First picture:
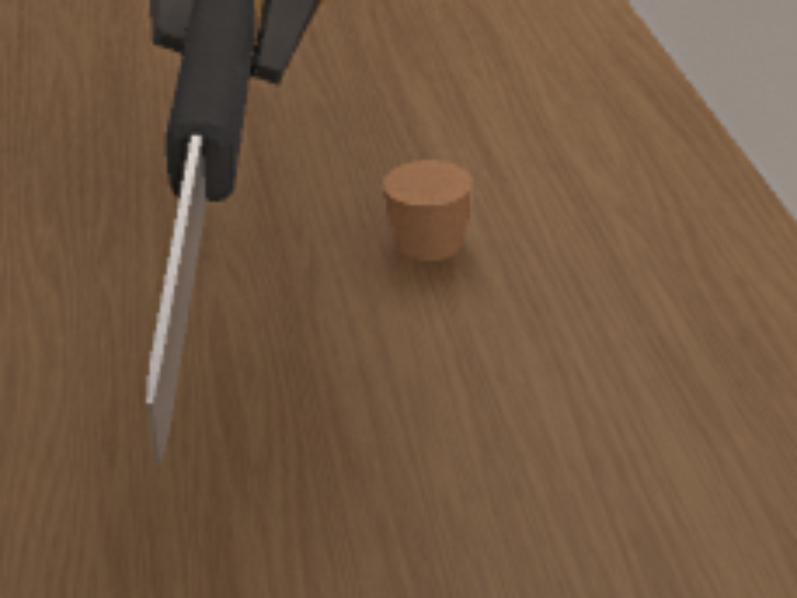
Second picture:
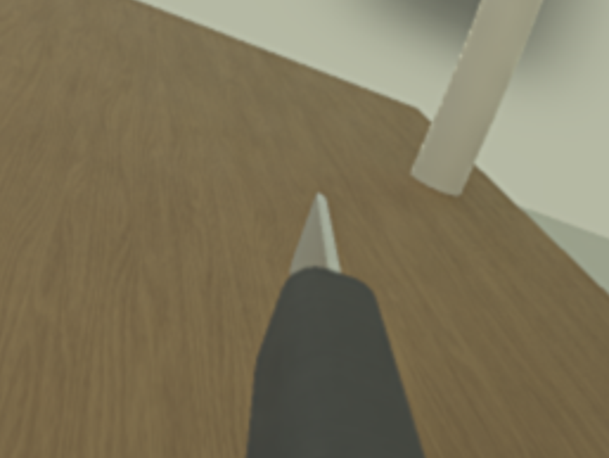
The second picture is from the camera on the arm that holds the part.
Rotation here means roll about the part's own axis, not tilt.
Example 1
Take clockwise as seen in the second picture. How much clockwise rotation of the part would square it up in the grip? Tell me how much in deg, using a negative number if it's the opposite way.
-20
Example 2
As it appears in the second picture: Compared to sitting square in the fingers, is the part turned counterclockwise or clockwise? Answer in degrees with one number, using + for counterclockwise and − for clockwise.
-20
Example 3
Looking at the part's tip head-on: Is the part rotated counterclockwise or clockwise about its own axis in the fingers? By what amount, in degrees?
counterclockwise, 20 degrees
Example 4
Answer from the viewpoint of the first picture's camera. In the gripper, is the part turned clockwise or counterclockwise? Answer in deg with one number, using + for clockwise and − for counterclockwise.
-20
